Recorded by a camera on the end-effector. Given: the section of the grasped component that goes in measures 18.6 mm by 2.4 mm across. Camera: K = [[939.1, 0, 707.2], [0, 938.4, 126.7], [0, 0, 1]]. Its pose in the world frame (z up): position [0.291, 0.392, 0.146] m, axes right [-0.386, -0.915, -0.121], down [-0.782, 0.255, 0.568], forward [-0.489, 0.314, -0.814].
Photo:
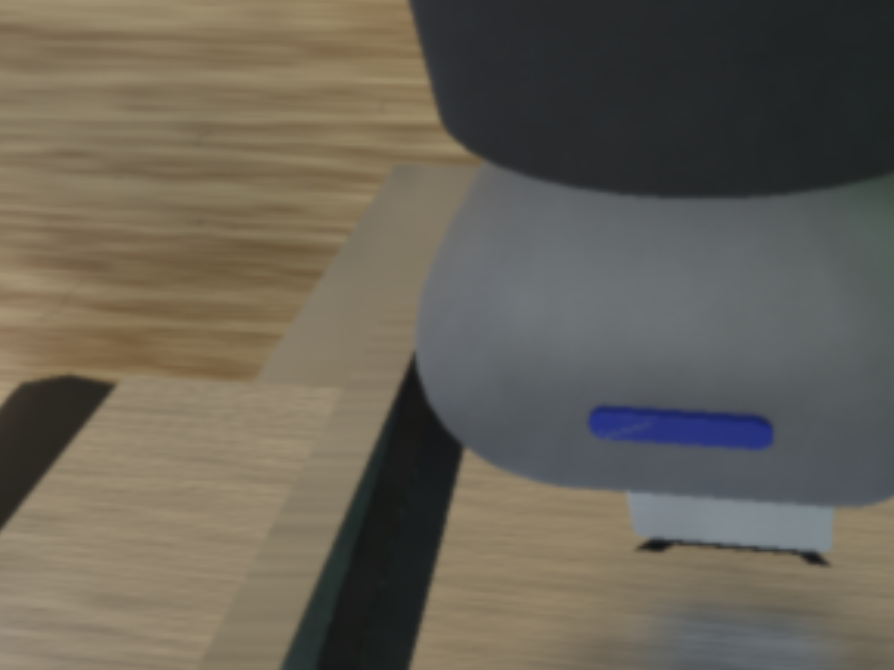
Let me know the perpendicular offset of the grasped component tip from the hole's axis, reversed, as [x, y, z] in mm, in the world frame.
[0.2, 0.6, -3.2]
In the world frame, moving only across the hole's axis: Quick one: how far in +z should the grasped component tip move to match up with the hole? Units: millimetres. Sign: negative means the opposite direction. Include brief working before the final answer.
Move right ≈ -0.1 mm, along [-0.33, -0.93, -0.17]
Move away from the camera ≈ 3.2 mm, along [0.06, 0.16, -0.99]
z: -0.1 × -0.17 + 3.2 × -0.99 = -3.2 mm
=> -3.2
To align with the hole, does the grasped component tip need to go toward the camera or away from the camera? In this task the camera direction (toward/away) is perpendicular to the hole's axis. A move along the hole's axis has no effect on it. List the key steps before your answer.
Tip at (732, 533), hole at (733, 544)
Gap along the axis ≈ 7.1 mm
Pushed straight in, it lands at (735, 574)
Its miss has a component of 30.3 px toward the camera
Scale that way ≈ 9.39 px/mm
Offset = 30.3 / 9.39 = 3.2 mm
=> Away
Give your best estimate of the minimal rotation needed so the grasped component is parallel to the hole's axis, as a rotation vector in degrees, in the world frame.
[0, 0, 0]
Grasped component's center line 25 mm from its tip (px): (720, 352)
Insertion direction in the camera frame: [0.06, 0.82, 0.57]
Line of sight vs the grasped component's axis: 32 degrees
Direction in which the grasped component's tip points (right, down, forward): [0.06, 0.82, 0.57]
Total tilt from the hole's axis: 0 degrees
